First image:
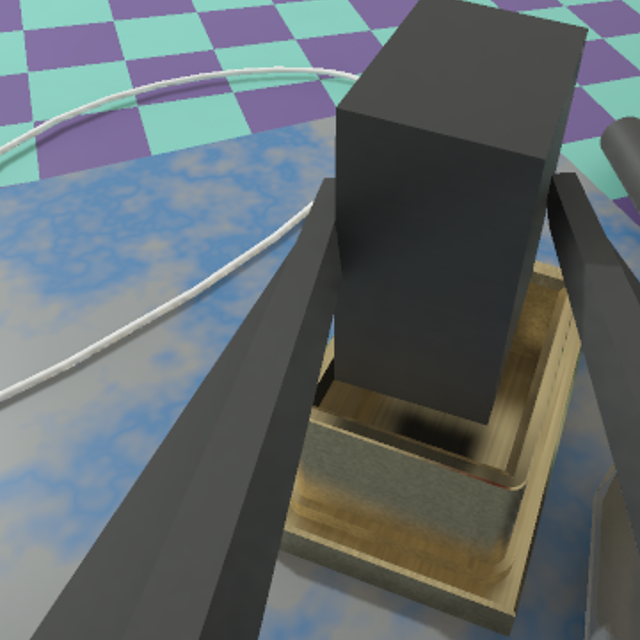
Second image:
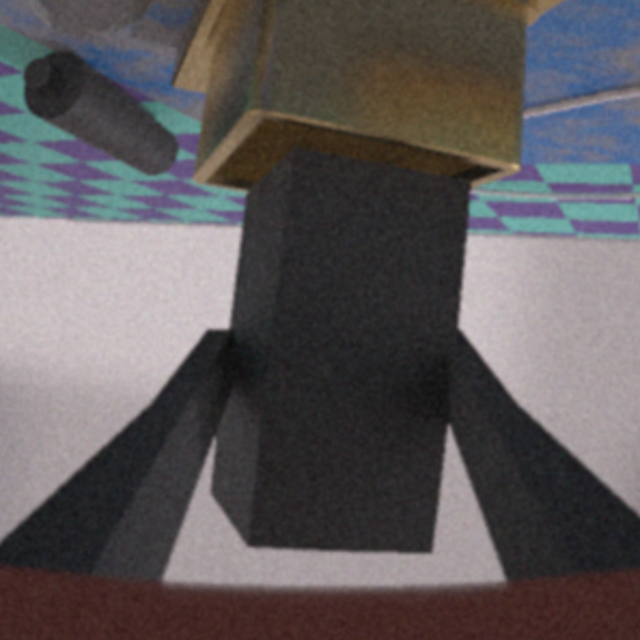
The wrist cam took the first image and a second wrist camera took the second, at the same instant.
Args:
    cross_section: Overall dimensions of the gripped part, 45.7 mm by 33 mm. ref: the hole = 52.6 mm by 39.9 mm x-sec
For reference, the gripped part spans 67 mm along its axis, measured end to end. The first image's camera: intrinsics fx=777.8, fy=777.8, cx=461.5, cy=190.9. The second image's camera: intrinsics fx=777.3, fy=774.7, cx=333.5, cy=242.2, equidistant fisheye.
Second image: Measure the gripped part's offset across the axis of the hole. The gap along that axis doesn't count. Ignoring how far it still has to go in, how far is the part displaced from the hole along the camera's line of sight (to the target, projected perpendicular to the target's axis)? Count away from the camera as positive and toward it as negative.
+3.1 mm
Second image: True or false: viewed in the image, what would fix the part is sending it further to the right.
False
